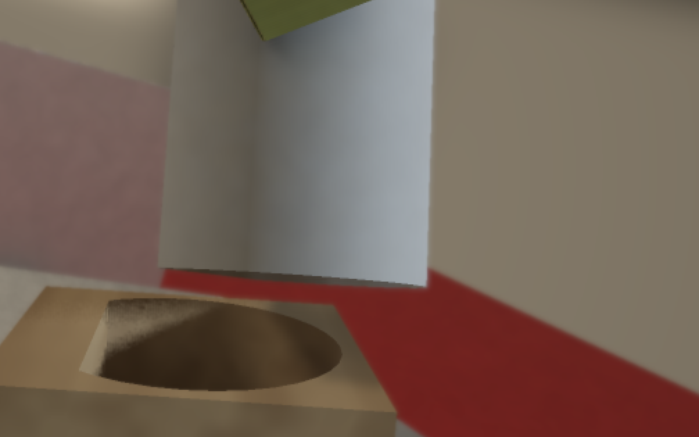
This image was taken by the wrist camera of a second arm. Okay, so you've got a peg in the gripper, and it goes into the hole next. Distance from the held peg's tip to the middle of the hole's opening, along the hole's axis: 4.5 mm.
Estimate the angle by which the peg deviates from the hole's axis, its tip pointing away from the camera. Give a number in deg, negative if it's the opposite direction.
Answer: -13.9
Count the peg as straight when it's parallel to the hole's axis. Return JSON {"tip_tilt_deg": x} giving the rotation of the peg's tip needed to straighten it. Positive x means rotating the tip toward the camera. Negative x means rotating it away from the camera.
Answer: {"tip_tilt_deg": -13.9}
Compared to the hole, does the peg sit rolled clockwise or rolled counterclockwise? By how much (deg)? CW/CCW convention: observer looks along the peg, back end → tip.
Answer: Clockwise, 28.6°
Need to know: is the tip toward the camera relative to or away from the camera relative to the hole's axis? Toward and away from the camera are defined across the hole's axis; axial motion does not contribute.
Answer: Away
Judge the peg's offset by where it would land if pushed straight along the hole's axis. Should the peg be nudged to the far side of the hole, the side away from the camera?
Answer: No
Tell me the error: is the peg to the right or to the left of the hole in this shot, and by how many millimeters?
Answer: To the right, 7.7 millimeters
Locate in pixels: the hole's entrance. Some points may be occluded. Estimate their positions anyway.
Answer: (186, 336)
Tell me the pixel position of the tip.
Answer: (283, 278)
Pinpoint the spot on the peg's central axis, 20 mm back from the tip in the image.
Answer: (294, 52)
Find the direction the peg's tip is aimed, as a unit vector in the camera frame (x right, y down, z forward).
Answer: [-0.07, 0.99, -0.15]
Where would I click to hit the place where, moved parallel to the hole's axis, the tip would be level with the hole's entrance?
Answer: (279, 330)
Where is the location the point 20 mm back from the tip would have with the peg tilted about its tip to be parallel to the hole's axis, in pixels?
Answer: (300, 42)
